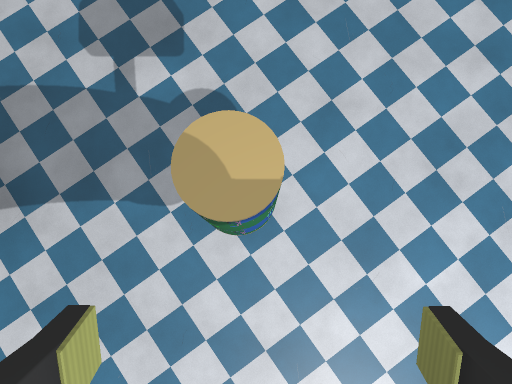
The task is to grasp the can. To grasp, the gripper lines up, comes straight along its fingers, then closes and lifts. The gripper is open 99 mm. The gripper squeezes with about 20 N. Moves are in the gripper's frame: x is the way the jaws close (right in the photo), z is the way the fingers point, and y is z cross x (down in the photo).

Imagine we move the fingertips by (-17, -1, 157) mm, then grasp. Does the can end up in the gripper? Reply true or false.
true
